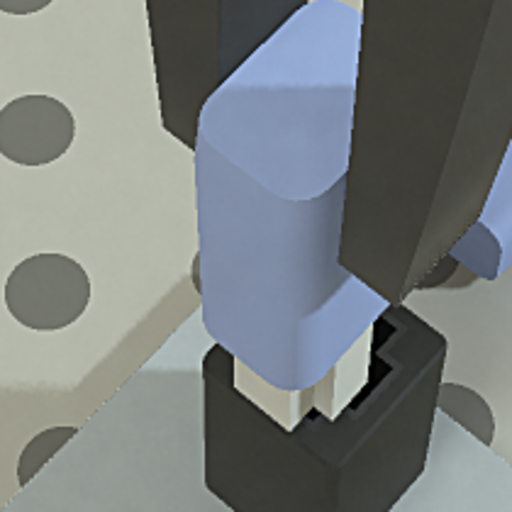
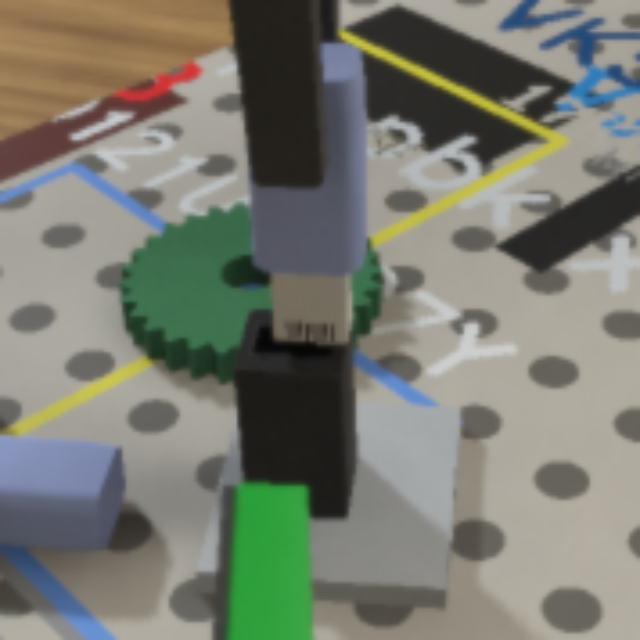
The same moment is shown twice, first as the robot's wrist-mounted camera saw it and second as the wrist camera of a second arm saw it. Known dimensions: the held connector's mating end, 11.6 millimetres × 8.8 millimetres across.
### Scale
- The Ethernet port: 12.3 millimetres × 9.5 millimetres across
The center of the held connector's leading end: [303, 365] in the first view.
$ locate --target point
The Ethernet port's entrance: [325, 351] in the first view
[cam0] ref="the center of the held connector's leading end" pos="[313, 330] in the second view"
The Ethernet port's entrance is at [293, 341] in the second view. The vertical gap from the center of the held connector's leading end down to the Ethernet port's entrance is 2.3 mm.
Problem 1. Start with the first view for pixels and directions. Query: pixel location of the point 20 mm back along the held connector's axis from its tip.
[306, 269]

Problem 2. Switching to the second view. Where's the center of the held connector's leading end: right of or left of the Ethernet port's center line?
right

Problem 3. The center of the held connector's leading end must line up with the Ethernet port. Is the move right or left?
left

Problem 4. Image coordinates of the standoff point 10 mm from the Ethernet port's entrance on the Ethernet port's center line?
[290, 290]

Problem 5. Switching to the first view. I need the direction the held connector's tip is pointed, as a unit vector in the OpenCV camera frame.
[0.01, 0.55, 0.83]

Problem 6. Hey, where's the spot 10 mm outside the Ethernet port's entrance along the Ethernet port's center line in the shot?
[329, 304]

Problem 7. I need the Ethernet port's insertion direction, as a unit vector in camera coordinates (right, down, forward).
[0.00, 0.56, 0.83]

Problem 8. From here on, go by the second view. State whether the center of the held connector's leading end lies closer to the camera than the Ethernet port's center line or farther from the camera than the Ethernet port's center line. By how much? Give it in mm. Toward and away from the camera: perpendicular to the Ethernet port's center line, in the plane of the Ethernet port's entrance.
0.6 mm closer

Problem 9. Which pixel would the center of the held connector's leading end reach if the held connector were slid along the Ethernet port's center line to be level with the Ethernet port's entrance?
[314, 342]

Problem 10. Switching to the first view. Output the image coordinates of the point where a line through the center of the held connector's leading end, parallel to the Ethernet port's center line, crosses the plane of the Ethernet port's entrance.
[302, 375]

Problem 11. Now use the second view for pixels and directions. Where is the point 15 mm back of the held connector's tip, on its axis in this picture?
[310, 253]
